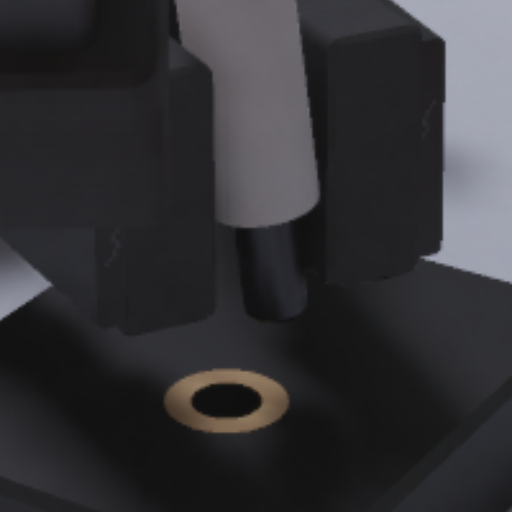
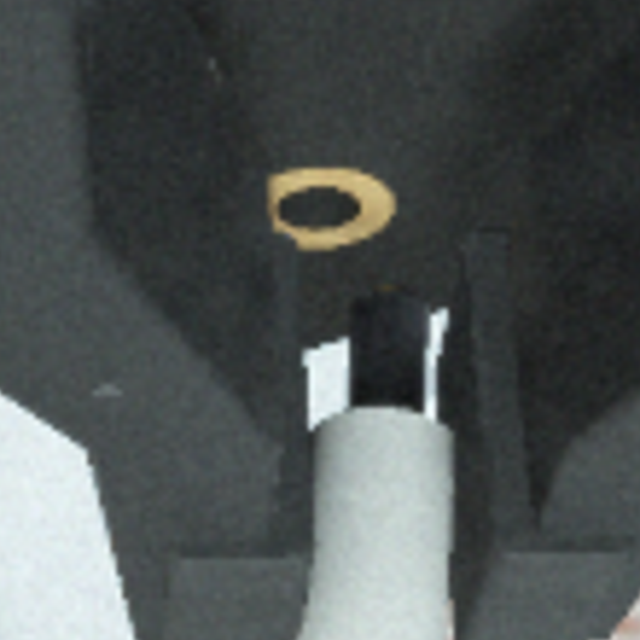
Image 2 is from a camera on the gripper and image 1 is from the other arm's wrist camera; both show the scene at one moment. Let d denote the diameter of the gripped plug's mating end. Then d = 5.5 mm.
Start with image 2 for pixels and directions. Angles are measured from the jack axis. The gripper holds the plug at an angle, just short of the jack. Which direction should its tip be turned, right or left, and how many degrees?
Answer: Left, 6.7 degrees
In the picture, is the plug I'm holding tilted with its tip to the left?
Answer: No
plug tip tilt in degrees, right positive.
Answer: 6.7
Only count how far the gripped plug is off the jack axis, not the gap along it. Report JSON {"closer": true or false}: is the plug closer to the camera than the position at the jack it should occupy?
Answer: {"closer": false}
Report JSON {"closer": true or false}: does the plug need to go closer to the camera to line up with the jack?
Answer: {"closer": true}
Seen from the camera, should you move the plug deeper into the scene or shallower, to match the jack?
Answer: Shallower
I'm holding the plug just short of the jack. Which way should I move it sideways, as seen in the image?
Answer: Left.
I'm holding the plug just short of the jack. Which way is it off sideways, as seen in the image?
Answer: Right.
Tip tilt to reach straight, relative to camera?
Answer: 2.1° toward the camera.
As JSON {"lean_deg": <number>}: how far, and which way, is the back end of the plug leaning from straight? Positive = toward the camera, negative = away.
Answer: {"lean_deg": 2.1}
